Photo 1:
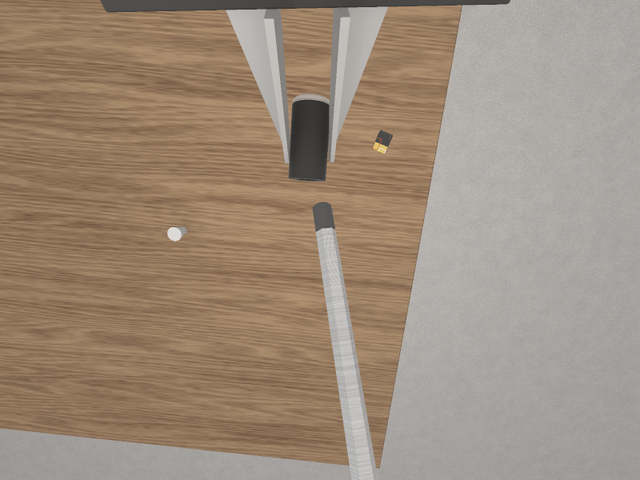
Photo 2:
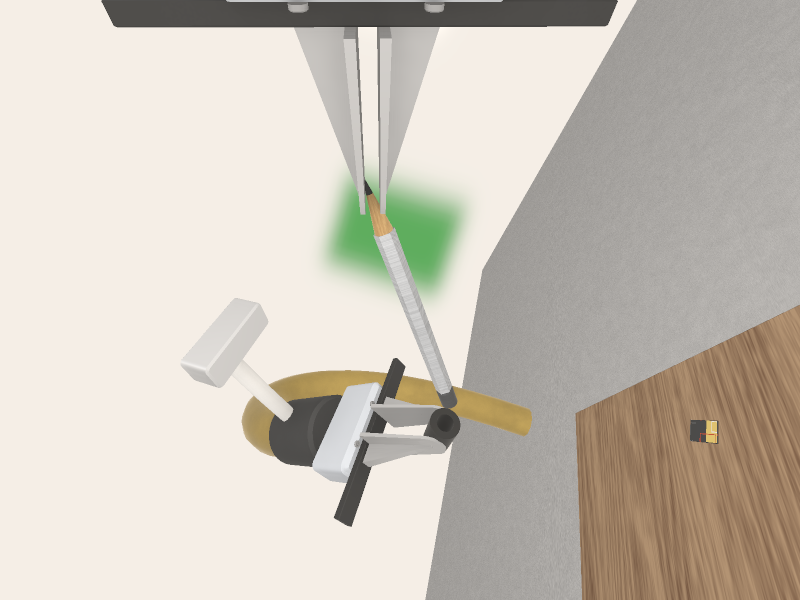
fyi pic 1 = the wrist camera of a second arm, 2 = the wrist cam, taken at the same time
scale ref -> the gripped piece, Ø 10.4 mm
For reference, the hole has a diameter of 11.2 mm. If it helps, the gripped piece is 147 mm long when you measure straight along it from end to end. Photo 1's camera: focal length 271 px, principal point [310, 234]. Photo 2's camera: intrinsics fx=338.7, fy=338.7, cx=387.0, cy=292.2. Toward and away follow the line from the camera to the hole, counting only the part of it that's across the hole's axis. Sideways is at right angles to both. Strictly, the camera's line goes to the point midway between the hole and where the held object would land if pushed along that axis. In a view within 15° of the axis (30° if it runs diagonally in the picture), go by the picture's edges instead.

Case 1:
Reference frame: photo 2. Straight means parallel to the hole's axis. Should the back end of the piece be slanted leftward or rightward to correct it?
It should be slanted rightward.

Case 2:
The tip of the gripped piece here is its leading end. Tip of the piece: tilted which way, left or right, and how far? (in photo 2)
28° to the right

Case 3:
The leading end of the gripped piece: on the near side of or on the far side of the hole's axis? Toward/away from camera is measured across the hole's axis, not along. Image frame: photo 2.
Far side

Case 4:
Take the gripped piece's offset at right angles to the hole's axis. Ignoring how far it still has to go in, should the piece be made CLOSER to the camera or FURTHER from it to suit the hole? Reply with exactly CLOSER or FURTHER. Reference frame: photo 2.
CLOSER

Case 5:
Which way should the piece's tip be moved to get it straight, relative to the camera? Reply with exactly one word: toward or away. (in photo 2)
away
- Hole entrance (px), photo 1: [307, 179]
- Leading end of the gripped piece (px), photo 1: [321, 205]
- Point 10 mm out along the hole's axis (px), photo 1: [305, 198]
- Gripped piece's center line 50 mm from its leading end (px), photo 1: [336, 300]
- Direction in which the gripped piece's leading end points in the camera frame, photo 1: [-0.13, -0.93, 0.33]
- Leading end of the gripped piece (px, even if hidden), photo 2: [449, 402]
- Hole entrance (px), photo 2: [445, 422]
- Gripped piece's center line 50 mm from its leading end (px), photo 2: [428, 346]
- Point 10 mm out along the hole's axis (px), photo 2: [447, 417]
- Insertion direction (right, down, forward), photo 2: [-0.03, 0.62, 0.79]
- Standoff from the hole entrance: 1.31 cm
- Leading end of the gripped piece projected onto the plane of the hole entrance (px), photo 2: [446, 409]
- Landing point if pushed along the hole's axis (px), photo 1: [323, 180]
